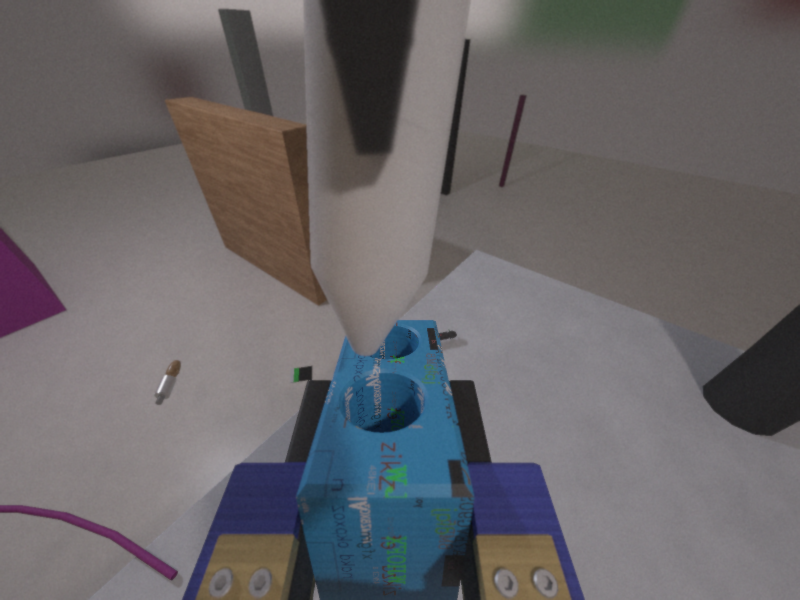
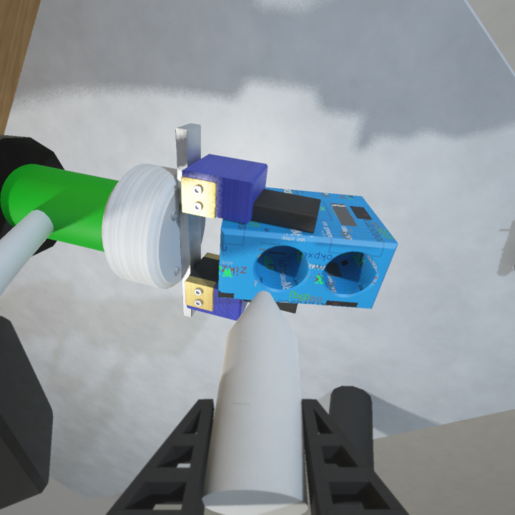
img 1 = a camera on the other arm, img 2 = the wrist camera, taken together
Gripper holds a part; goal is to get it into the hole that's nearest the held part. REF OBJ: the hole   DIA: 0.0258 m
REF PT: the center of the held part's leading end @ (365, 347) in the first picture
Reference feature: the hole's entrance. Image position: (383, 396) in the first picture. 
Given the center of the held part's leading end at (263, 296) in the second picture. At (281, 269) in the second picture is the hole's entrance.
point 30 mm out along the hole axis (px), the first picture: (381, 311)
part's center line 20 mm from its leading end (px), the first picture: (369, 274)
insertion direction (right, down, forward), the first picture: [0.00, 0.90, 0.43]
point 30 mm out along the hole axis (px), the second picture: (287, 313)
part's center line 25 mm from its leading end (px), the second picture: (261, 350)
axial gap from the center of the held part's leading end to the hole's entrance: 24.8 mm
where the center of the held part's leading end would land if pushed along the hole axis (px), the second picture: (262, 261)
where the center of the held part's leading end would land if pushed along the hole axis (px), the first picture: (369, 421)

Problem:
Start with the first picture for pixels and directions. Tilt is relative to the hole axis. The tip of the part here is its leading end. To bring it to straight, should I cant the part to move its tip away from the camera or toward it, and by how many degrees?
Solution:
Tip toward the camera, 2.9°

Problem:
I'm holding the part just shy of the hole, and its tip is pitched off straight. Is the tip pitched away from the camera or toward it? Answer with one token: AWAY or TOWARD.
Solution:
AWAY

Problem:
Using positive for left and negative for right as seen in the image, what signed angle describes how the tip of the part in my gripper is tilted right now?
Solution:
5.8°

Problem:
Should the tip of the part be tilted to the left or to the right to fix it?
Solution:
The tip should be tilted to the right.

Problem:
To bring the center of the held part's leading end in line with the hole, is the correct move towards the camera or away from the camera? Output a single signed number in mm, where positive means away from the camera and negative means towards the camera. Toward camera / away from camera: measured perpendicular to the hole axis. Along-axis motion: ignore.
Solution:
9.3

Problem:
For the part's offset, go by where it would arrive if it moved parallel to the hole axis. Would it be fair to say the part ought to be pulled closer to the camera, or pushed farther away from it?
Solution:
pushed
